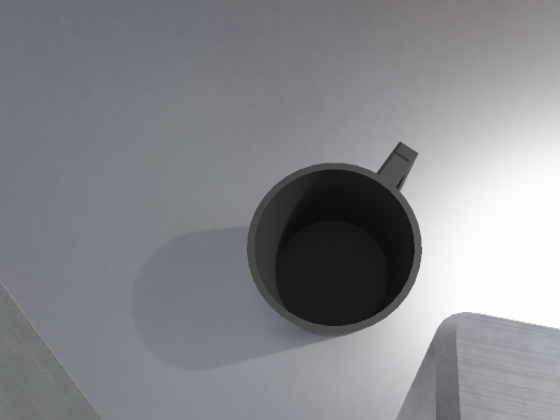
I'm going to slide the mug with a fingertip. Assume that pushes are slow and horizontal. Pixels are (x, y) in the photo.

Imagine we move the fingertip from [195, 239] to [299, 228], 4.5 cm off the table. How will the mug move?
It slides, and turns clockwise by about 10° (seen from above).

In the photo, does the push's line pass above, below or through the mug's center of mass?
Above it

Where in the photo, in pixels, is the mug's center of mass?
[338, 256]

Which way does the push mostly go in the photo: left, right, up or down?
right
